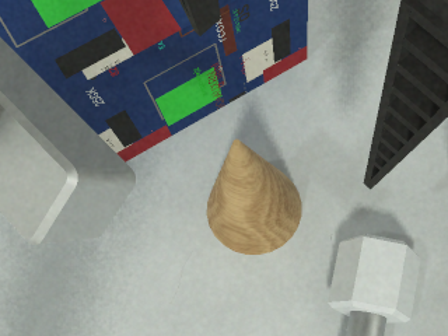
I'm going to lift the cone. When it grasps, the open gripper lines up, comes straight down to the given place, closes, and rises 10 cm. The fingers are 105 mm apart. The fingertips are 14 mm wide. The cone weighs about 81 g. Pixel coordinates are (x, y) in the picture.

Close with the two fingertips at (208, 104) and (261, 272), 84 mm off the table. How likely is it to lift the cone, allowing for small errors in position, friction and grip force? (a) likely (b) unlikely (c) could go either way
c
